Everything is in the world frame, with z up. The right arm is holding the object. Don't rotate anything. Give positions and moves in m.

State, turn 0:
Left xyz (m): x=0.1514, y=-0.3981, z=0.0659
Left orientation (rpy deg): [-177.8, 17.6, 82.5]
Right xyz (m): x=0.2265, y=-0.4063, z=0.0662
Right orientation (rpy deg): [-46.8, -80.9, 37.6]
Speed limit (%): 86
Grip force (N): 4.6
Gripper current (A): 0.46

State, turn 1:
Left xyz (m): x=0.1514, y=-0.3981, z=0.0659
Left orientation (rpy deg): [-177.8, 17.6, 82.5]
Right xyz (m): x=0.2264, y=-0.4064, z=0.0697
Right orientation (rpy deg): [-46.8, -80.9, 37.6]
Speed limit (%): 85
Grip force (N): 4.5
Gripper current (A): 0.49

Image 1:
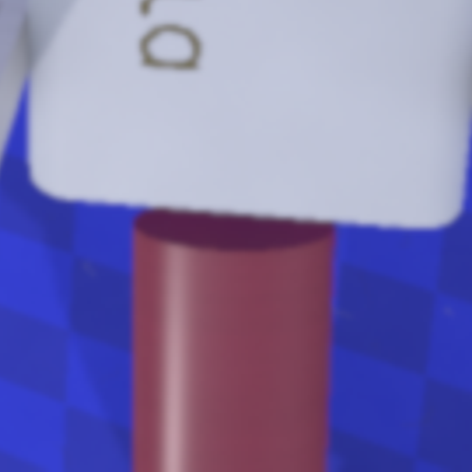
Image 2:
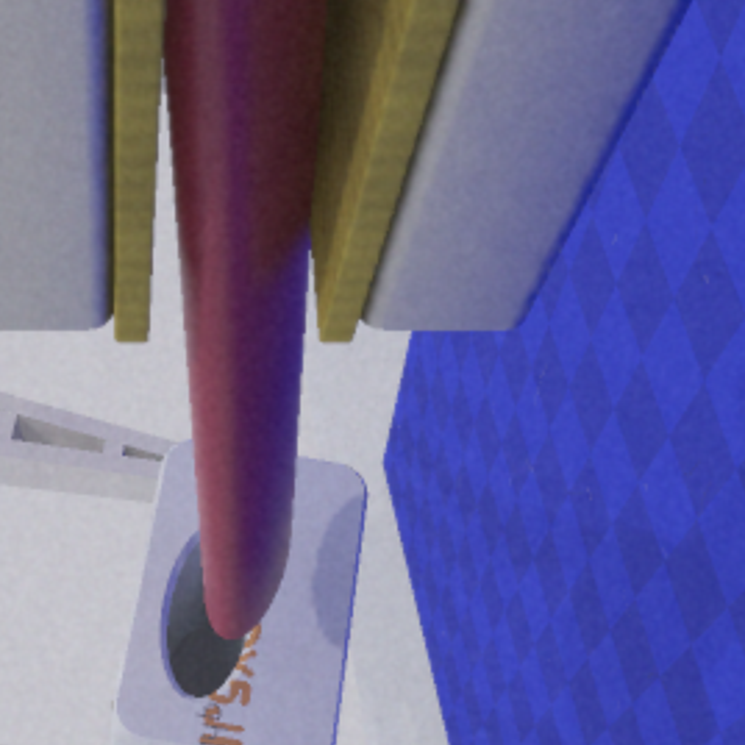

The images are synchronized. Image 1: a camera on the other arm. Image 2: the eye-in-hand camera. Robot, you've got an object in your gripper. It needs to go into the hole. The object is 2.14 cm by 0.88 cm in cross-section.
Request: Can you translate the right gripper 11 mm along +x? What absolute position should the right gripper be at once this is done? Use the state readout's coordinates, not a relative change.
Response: x=0.2374, y=-0.4064, z=0.0697
